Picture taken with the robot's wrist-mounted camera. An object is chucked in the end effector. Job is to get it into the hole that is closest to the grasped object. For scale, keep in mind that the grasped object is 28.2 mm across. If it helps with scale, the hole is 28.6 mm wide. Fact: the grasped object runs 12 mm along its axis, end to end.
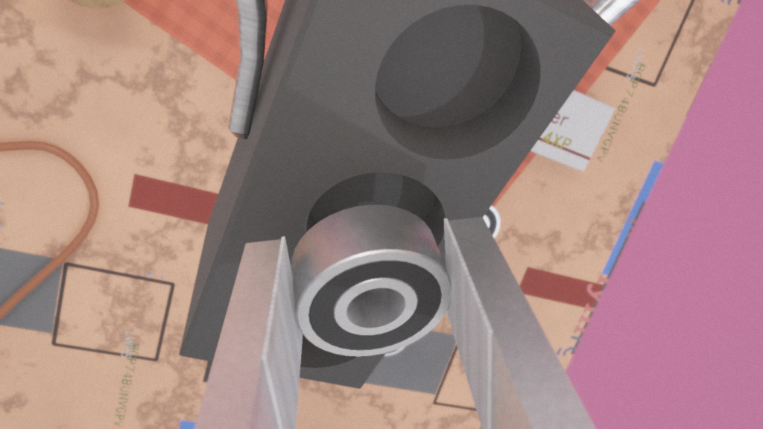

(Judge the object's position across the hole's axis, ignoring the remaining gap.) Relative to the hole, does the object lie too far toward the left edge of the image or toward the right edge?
It lies too far toward the left edge.
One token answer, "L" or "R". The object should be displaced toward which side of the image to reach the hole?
R
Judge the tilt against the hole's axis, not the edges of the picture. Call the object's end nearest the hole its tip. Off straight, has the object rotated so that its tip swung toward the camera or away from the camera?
Toward the camera
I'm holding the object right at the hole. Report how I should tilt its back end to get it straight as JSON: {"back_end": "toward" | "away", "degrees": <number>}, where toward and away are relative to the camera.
{"back_end": "toward", "degrees": 2}
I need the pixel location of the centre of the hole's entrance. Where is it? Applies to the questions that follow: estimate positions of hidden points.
(376, 230)
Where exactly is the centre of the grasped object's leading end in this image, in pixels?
(364, 261)
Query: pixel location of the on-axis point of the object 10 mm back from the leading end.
(374, 300)
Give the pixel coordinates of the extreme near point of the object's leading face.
(357, 206)
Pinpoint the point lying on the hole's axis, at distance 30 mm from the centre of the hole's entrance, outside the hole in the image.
(392, 348)
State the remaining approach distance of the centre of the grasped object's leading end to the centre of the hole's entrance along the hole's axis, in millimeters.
8.9 mm
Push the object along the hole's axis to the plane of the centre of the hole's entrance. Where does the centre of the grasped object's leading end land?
(361, 231)
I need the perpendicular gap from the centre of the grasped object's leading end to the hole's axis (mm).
3.1 mm
